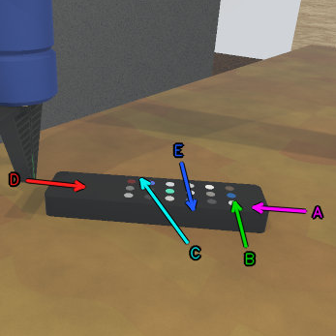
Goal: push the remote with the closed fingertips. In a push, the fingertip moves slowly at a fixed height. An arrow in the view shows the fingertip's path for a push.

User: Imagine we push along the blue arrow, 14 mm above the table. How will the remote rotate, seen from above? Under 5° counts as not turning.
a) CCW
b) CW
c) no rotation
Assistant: b
